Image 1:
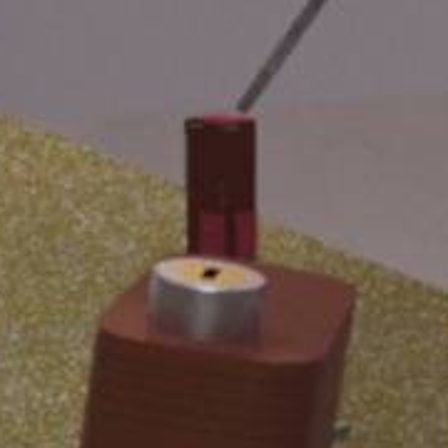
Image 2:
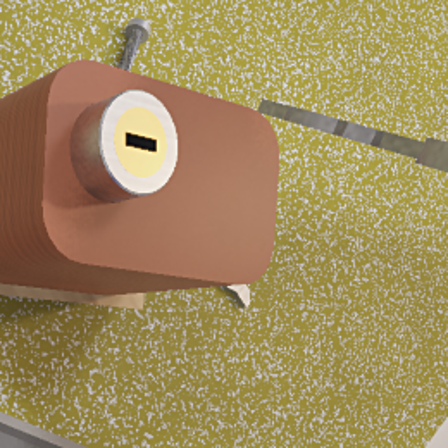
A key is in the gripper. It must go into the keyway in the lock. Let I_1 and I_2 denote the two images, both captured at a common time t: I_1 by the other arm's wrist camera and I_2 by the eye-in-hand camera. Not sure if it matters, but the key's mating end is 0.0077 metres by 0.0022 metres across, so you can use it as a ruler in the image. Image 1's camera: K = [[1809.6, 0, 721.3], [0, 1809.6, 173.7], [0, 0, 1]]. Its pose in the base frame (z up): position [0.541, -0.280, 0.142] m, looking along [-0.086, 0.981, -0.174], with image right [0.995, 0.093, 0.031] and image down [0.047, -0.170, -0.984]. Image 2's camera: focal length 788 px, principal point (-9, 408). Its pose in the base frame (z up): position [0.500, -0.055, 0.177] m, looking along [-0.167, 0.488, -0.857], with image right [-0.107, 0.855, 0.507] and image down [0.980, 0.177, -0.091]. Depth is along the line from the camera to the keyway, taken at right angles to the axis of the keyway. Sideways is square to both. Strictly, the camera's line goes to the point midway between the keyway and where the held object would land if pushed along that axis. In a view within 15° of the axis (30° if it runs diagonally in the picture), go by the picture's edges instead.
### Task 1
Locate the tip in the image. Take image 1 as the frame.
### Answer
(240, 110)
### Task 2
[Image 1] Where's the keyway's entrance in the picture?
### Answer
(210, 273)
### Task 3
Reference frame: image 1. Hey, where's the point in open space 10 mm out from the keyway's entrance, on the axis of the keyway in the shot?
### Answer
(218, 221)
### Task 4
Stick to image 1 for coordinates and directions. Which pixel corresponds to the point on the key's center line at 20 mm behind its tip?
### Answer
(302, 21)
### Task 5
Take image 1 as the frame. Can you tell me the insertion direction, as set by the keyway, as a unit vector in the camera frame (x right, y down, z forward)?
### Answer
[-0.19, 0.97, 0.16]
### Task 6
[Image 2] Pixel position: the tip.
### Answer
(264, 106)
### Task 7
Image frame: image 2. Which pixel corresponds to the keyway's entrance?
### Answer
(140, 142)
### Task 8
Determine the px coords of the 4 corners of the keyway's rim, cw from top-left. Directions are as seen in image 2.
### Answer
(125, 131), (156, 139), (156, 153), (124, 145)
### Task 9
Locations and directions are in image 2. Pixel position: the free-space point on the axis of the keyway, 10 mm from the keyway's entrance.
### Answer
(176, 130)
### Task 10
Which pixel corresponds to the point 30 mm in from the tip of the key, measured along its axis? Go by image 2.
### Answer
(418, 150)
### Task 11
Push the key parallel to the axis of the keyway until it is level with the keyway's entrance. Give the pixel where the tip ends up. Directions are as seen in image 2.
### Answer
(137, 147)
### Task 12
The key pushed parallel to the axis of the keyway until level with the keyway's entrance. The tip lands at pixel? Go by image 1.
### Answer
(215, 275)
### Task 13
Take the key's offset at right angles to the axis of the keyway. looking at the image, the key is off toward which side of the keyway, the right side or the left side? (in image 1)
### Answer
the right side
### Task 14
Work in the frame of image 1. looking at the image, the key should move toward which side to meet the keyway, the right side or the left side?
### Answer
the left side
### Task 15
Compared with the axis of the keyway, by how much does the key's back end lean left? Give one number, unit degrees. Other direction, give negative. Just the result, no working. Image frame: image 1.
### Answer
-25
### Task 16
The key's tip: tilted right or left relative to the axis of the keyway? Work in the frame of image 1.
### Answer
Left
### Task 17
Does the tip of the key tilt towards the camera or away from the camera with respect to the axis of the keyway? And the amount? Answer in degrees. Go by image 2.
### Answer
Away, 11°
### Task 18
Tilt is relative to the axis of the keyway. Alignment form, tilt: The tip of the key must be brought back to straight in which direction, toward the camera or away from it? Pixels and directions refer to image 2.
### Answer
The tip must be brought back 11° toward the camera.
